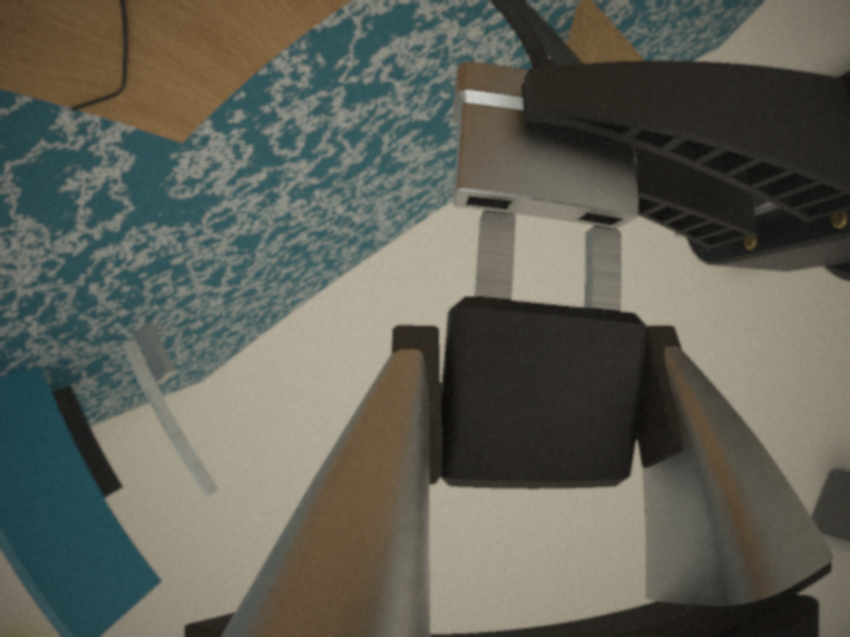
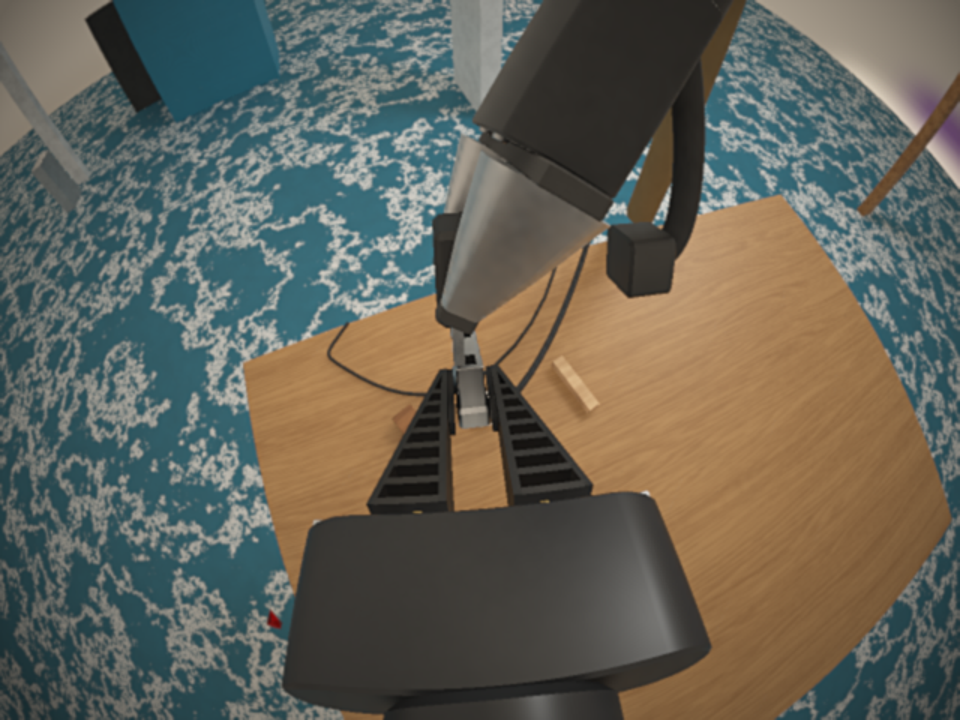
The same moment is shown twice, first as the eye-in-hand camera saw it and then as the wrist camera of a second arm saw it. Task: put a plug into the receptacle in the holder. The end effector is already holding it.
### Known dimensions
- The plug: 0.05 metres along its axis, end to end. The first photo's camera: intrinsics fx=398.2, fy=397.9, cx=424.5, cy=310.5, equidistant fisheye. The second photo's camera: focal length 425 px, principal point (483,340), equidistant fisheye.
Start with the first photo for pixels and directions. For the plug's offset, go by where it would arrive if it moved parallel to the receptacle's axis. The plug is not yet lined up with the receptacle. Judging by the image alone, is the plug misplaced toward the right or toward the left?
Toward the right

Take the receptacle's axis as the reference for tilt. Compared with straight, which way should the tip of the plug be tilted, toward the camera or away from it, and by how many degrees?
Toward the camera, 2.6°

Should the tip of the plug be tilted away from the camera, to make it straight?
No

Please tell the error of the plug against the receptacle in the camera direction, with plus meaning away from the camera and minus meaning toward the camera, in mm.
+4.3 mm

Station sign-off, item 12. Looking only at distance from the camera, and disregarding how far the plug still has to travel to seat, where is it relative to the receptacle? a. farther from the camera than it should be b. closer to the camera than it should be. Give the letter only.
a

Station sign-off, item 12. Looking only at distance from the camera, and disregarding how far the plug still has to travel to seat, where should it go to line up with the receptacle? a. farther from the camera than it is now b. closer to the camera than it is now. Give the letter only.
b
